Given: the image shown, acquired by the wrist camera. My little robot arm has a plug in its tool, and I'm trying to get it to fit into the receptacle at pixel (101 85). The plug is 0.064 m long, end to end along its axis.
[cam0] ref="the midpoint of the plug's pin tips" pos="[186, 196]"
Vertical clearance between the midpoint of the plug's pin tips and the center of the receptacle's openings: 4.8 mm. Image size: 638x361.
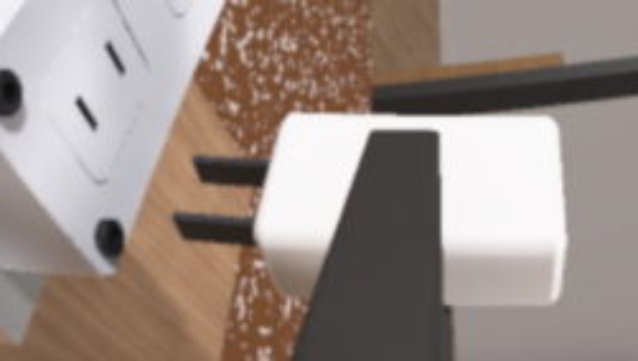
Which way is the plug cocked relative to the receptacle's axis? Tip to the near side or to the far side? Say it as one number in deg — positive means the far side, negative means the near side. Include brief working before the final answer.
If it were straight, the plug would be seen about 60° from end-on
It's seen about 67° from end-on
Its rear end leans 67 - 60 = 7° to the far side, so its tip points to the near side
=> -7
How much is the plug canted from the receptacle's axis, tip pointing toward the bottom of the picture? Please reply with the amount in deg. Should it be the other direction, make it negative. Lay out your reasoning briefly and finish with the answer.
Tip at [186, 196]
50 mm back along its center line: [474, 210]
If it were straight, that would be at [470, 181]
The difference has a component of 32.3 px toward the bottom of the picture
At about 6.13 px/mm, that's 32.3 / 6.13 = 5.3 mm
Its rear end leans asin(5.3 / 50) = 6° that way, so its tip points toward the top of the picture
=> -6
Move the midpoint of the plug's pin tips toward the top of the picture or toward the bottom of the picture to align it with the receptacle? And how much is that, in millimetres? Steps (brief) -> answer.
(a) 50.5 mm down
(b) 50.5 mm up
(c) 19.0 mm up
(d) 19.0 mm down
Tip at [186, 196], receptacle at [101, 85]
Gap along the axis ≈ 4.8 mm
Pushed straight in, it lands at [163, 197]
Its miss has a component of 113.9 px toward the bottom of the picture
Scale that way ≈ 5.99 px/mm
Offset = 113.9 / 5.99 = 19.0 mm
=> c
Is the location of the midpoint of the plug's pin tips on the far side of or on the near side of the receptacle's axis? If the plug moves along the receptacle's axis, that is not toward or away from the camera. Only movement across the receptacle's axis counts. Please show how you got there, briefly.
Tip at [186, 196], receptacle at [101, 85]
Gap along the axis ≈ 4.8 mm
Pushed straight in, it lands at [163, 197]
Its miss has a component of 54.4 px to the far side
Scale that way ≈ 3.18 px/mm
Offset = 54.4 / 3.18 = 17.1 mm
=> far side
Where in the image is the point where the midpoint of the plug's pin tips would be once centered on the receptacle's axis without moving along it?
[125, 83]
